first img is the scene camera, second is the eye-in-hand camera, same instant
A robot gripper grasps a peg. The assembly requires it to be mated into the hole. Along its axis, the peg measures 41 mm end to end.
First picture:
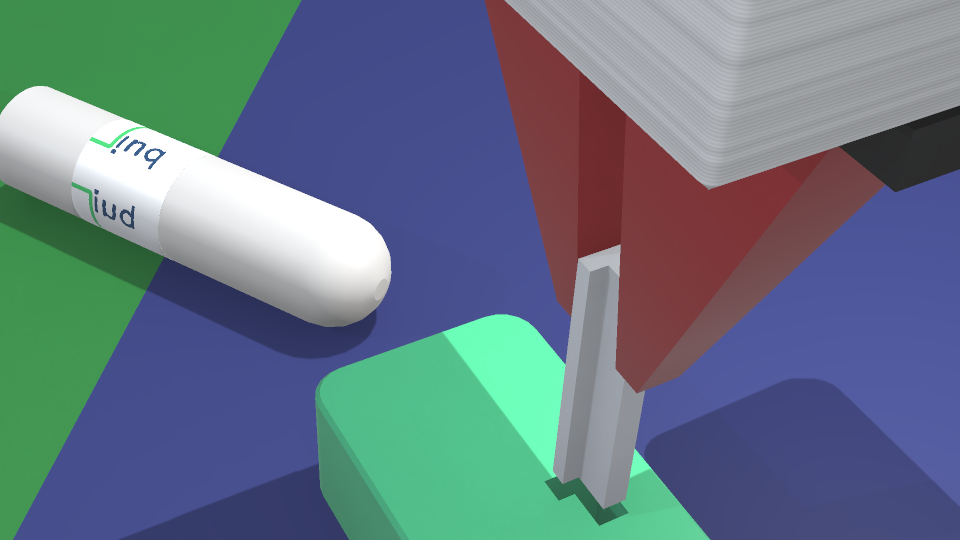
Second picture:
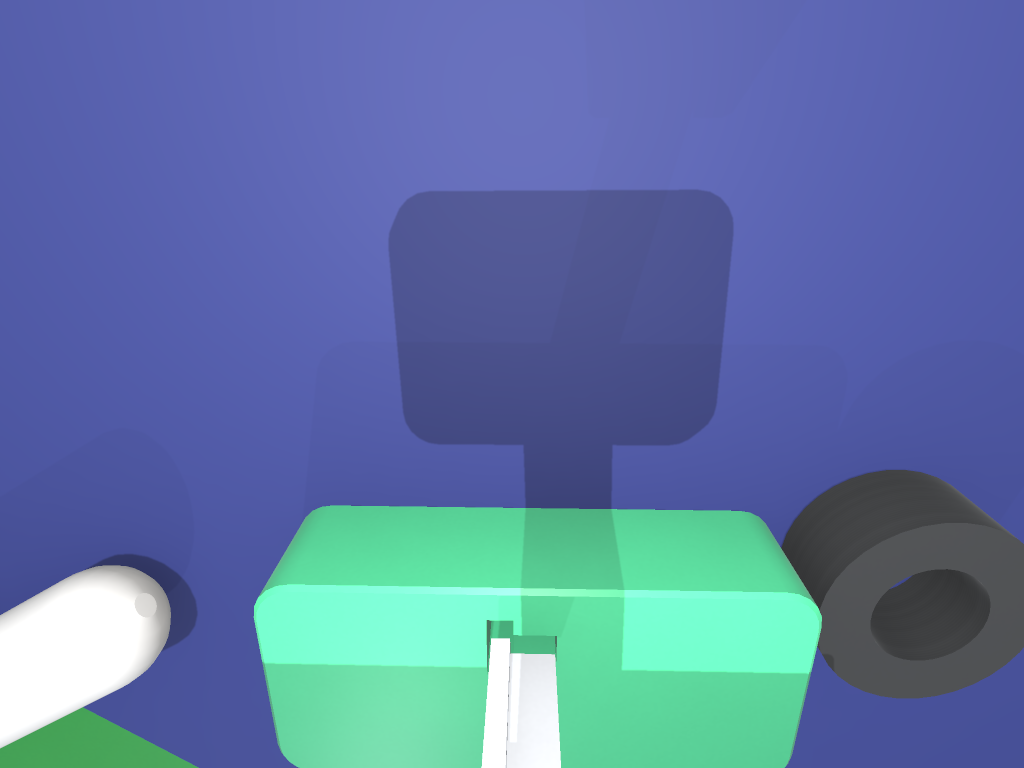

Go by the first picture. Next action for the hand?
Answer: It's lined up and straight, so guide it straight in.
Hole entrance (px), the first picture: (594, 493)
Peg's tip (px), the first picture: (596, 481)
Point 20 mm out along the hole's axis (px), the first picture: (608, 399)
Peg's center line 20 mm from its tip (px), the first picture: (611, 385)
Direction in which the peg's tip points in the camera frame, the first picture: [-0.04, 0.75, 0.66]
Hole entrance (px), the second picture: (521, 648)
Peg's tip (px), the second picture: (523, 663)
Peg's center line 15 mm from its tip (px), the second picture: (522, 757)
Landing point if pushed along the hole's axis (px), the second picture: (523, 648)
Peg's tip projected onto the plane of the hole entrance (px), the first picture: (594, 494)
